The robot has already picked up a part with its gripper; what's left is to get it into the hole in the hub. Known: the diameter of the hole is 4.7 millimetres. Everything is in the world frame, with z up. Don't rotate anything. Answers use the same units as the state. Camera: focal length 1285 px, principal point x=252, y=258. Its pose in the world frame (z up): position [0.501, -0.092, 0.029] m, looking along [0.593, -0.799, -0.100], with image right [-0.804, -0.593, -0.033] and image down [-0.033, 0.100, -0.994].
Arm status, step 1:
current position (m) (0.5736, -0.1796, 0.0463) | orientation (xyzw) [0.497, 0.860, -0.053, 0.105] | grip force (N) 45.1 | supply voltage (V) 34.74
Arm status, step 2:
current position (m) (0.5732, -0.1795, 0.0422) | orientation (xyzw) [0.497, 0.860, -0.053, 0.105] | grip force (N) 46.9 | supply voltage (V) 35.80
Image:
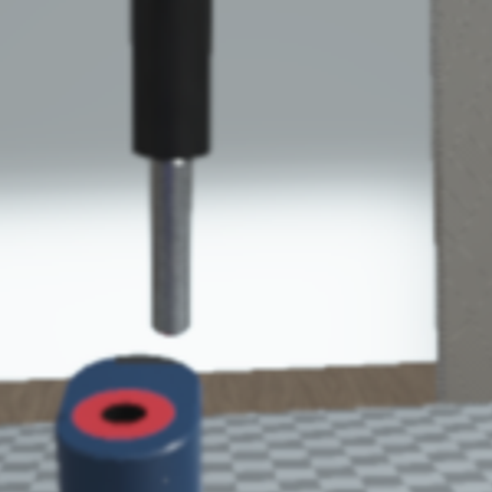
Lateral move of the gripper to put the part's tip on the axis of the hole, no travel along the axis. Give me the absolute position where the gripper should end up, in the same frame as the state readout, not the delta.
(0.5773, -0.1769, 0.0425)
